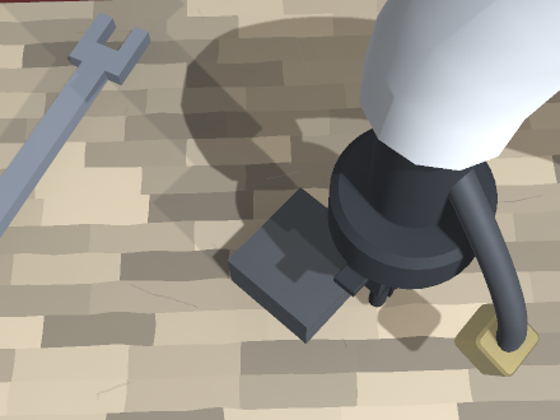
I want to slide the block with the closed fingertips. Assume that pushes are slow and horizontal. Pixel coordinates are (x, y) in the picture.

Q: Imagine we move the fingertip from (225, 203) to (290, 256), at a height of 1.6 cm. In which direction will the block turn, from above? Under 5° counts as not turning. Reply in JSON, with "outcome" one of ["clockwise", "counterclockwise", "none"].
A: {"outcome": "none"}

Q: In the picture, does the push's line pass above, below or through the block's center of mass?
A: Through it

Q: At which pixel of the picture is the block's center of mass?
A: (303, 265)

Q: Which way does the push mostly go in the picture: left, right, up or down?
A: right
